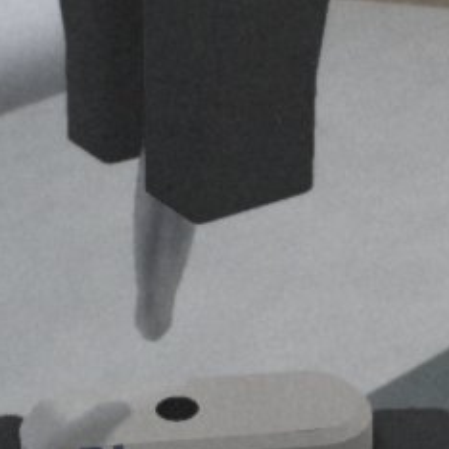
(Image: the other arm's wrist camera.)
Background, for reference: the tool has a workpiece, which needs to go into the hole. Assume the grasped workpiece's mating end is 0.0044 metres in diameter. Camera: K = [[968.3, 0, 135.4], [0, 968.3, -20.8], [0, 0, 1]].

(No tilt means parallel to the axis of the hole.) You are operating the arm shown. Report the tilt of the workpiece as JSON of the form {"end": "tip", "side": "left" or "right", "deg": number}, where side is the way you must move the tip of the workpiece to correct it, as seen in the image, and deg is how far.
{"end": "tip", "side": "right", "deg": 8}

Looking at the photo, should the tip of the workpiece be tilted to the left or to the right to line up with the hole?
To the right.

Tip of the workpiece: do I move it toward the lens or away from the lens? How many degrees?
Toward the lens, 14°

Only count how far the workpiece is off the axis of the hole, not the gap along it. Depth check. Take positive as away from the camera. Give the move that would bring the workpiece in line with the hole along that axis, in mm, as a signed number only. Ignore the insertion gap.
-2.9

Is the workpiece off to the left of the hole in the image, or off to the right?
It's off to the left.
